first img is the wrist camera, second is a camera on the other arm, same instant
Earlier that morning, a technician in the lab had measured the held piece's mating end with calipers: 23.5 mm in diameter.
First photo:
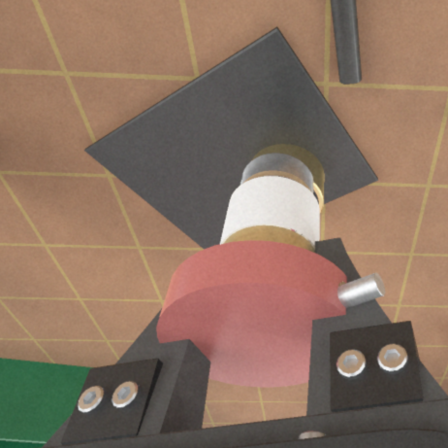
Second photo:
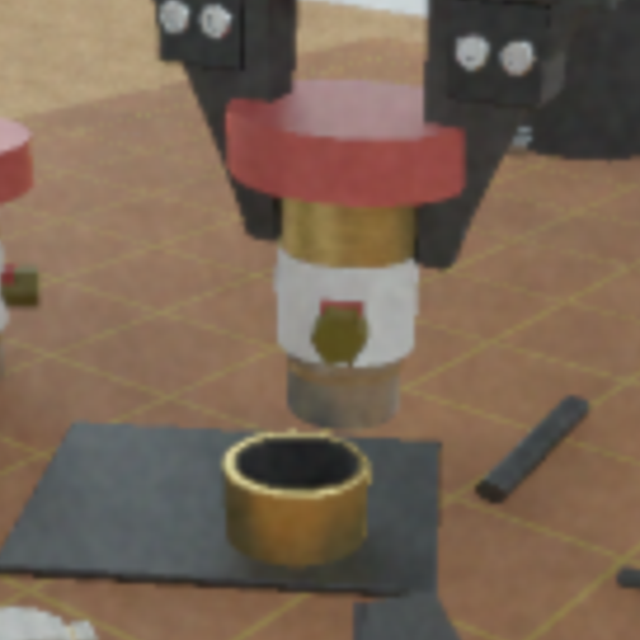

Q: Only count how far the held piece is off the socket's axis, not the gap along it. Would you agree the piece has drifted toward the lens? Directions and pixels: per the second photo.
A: No
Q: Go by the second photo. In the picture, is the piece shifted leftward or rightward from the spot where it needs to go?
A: It's shifted rightward.
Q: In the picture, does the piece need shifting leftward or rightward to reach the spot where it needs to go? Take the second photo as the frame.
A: It needs shifting leftward.
